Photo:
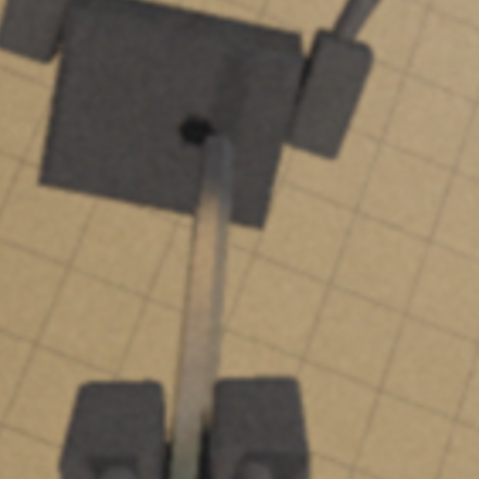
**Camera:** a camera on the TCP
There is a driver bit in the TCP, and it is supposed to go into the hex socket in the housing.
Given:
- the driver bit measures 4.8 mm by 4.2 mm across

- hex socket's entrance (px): [195, 131]
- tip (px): [217, 147]
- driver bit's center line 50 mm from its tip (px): [200, 340]
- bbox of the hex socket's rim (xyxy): [178, 115, 212, 147]
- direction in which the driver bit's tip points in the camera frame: [0.00, -0.47, 0.88]
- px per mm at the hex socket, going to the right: 7.0
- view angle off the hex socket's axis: 18°
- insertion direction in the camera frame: [-0.02, -0.37, 0.93]
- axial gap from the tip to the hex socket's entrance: 1.5 mm
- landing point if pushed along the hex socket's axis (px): [217, 144]
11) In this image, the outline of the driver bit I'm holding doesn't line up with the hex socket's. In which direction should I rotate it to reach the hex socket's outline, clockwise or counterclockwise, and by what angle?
Clockwise, 19°.
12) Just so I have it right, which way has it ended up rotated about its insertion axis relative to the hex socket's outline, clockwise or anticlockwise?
Anticlockwise
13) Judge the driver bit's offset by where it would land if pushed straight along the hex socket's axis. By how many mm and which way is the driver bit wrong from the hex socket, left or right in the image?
3.4 mm right
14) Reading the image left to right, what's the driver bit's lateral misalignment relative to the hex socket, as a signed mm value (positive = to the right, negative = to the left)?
+3.4 mm
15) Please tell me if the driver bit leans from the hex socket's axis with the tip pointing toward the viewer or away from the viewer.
toward
